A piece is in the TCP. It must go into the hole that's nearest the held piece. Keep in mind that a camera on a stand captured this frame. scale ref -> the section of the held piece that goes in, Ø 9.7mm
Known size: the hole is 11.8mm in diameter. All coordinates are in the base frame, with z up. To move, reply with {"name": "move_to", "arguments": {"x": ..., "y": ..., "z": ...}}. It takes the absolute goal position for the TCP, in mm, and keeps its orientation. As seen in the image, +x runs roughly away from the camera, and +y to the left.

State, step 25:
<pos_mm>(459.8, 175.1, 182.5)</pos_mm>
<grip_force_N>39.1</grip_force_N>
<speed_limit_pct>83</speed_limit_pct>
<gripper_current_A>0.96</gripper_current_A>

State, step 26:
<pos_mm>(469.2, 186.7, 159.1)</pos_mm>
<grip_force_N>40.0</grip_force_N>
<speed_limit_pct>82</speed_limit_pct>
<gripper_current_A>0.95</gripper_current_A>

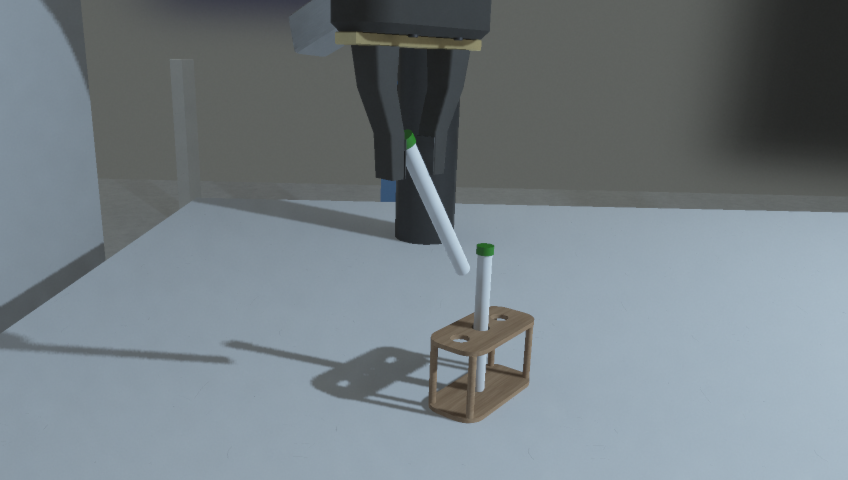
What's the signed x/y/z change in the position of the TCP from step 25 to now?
(9.4, 11.6, -23.4)
